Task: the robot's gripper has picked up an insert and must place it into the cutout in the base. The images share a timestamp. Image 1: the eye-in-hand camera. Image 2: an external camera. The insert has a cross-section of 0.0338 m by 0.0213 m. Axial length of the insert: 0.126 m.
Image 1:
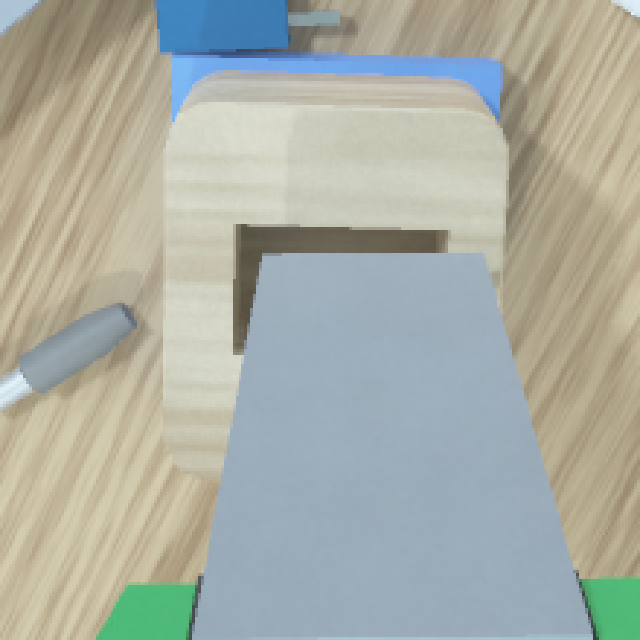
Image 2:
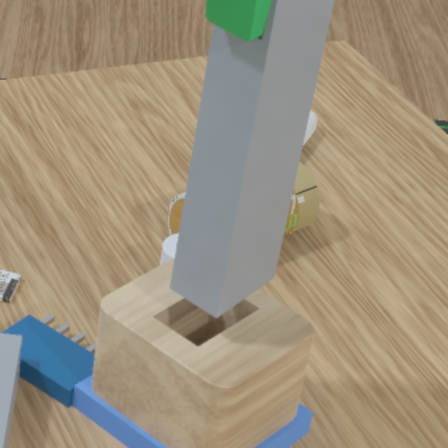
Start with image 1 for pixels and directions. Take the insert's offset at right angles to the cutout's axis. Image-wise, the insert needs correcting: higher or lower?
Higher
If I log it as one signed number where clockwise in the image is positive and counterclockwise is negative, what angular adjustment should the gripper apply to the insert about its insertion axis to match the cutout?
2°
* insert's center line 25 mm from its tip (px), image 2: (232, 227)
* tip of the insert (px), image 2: (222, 283)
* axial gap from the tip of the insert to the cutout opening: 11 mm
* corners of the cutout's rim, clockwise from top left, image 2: (152, 316), (214, 280), (259, 308), (198, 347)
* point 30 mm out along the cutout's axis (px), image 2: (217, 245)
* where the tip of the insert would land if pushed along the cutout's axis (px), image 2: (218, 308)
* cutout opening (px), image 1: (339, 293)
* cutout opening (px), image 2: (206, 312)
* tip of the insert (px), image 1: (373, 319)
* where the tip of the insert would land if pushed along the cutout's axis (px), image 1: (371, 300)
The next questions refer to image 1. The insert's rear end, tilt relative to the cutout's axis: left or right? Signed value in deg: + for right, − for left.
-1
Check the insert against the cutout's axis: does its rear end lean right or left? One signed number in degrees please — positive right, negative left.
-1
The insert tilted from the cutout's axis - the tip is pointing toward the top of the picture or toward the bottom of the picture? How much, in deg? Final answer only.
up, 2°
